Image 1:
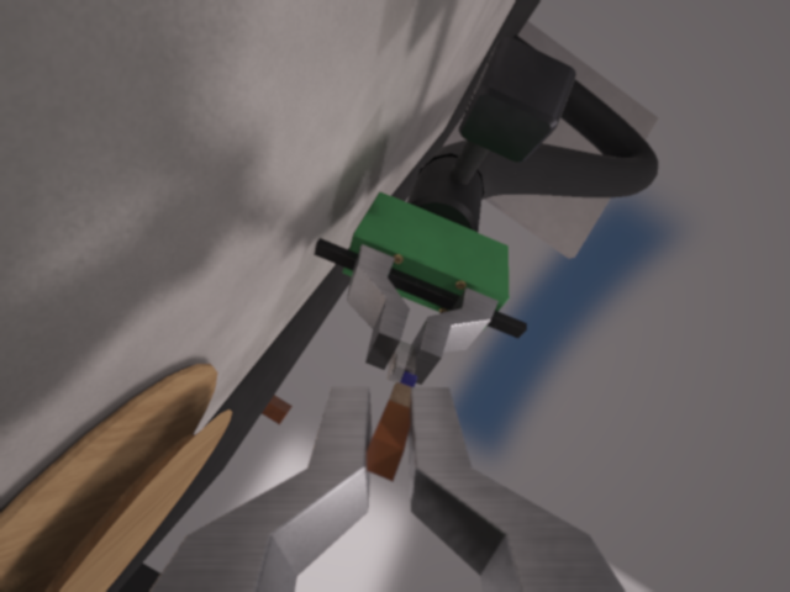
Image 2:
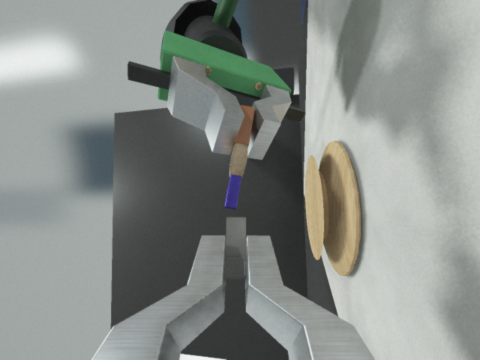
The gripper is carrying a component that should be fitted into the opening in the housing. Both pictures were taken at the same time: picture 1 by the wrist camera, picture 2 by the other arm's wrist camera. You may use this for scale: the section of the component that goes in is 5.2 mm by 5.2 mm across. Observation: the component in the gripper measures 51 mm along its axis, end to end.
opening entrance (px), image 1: (400, 375)
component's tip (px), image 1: (408, 379)
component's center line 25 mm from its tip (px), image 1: (399, 408)
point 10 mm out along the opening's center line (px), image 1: (399, 388)
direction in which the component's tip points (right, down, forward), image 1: [0.15, -0.08, 0.99]
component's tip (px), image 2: (230, 208)
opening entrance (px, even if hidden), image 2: (236, 218)
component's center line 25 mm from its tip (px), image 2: (239, 157)
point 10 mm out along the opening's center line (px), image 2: (236, 197)
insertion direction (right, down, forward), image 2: [0.00, 0.93, -0.36]
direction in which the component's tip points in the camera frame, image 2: [-0.15, 0.95, -0.27]
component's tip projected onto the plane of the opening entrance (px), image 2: (230, 218)
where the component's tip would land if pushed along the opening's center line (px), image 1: (408, 374)

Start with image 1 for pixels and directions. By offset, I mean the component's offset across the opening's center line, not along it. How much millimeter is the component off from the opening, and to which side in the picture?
2.9 mm to the right

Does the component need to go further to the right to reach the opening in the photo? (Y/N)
N

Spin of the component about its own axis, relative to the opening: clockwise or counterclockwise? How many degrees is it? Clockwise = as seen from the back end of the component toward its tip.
4° counterclockwise

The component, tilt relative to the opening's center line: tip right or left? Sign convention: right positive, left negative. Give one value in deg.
6

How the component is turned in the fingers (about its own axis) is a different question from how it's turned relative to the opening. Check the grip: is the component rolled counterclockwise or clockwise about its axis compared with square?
clockwise

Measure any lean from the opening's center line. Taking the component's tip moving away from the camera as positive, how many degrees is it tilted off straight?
8°

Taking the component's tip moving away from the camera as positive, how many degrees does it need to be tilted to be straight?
-8°

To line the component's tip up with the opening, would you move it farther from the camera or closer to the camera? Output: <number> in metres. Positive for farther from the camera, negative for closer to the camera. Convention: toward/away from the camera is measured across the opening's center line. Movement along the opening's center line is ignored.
0.0004

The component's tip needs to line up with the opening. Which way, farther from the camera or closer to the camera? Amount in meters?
0.0004 m farther
